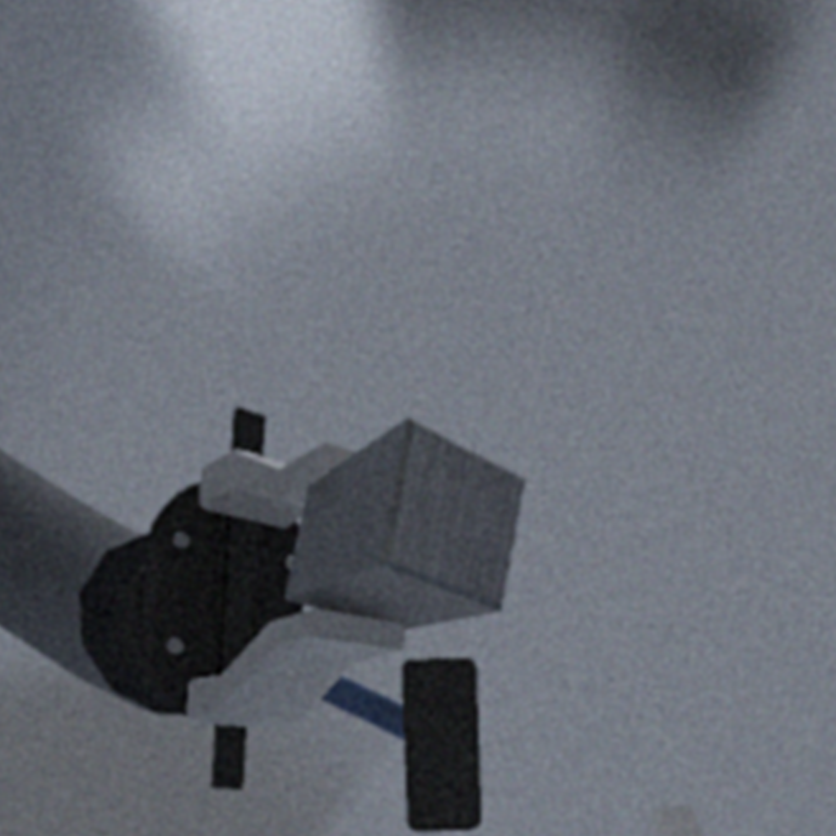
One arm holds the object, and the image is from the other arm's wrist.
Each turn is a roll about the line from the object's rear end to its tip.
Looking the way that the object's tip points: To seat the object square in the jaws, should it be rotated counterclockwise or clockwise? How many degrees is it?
clockwise, 8°
